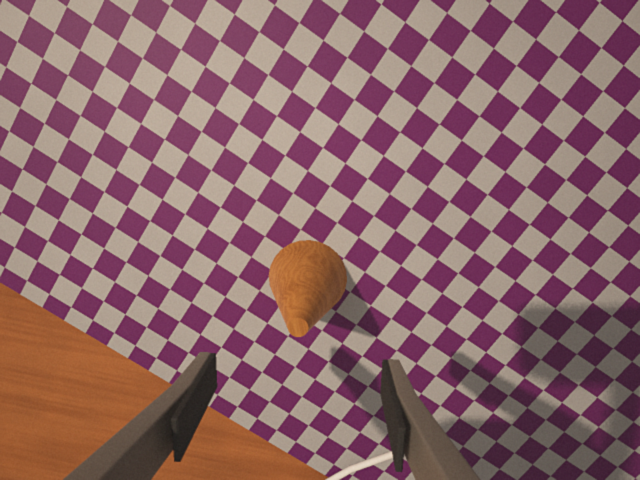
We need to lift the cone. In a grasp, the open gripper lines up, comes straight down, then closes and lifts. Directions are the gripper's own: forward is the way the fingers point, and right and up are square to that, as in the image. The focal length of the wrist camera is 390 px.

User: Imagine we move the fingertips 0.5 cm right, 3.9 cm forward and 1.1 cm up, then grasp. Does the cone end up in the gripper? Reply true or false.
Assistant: true

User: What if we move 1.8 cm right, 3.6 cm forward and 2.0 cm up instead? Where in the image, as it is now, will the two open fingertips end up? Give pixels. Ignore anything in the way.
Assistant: (278, 287) and (413, 292)
